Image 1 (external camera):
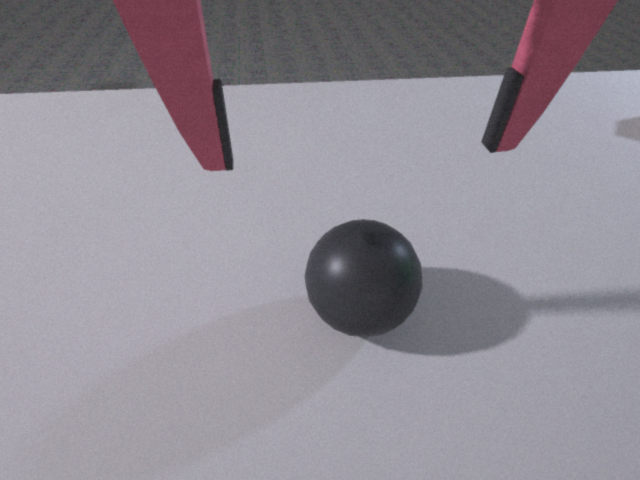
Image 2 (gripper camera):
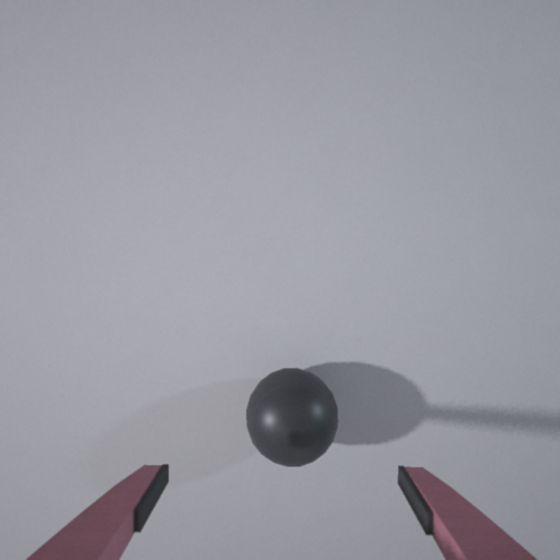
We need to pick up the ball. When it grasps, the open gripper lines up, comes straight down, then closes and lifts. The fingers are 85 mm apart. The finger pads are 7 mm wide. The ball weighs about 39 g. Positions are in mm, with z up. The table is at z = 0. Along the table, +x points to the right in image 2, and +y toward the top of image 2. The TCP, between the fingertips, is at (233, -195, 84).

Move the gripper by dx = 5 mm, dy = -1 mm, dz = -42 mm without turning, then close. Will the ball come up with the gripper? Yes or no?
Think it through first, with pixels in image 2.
Open fingertips: (207, 425) and (379, 426)
Their height above the table: 42 mm
Way in: clear.
The fingers overlap it by 8 mm from their tips.
They meet a corner or a slope.
That's too steep for friction to hold.
Answer: No

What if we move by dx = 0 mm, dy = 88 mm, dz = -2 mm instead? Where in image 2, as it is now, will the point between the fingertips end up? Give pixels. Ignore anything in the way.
(282, 236)

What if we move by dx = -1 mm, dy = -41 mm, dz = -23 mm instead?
(281, 536)

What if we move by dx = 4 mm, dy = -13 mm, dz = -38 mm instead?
(291, 454)

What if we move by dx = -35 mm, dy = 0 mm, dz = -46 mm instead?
(214, 421)
